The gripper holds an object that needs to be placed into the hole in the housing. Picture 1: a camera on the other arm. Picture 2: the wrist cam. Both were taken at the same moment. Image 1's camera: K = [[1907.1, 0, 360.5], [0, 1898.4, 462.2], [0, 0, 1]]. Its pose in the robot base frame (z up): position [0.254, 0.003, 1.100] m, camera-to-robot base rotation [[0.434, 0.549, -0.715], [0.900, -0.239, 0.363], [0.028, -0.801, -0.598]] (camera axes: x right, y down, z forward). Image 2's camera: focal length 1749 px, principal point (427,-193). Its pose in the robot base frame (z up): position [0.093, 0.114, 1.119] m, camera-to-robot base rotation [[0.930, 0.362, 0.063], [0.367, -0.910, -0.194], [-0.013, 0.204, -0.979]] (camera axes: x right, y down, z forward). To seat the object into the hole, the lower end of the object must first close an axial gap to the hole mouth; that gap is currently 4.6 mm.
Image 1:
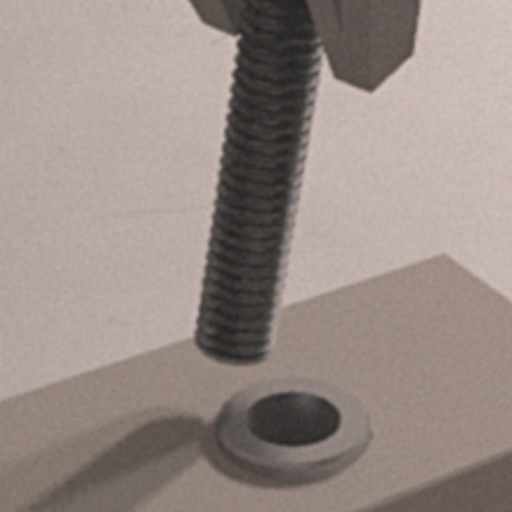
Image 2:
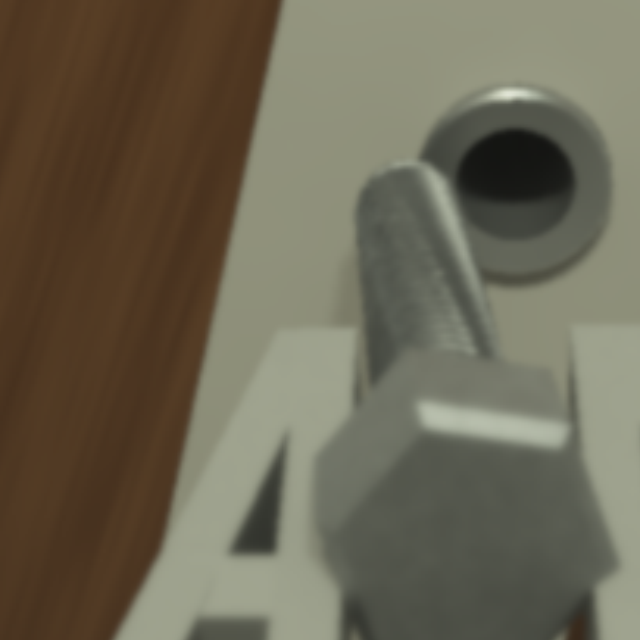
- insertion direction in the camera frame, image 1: [-0.03, 0.80, 0.60]
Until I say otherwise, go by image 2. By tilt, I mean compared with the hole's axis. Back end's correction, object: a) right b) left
b
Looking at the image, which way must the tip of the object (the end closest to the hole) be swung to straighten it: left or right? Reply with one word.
right
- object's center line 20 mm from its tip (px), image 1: (262,161)
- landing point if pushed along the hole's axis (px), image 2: (408,184)
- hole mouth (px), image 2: (515,184)
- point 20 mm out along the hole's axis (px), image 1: (294,237)
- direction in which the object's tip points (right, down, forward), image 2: [-0.07, -0.08, 0.99]
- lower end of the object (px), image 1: (233,346)
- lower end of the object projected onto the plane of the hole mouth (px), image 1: (233,385)
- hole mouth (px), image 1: (293,418)
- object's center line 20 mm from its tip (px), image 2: (425,309)
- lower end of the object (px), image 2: (407,210)
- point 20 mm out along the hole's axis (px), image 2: (526,312)
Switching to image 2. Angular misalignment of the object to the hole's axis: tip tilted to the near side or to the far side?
far side
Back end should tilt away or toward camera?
away
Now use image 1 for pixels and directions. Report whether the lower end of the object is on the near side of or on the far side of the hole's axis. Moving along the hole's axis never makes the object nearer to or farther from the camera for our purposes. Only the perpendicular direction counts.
far side
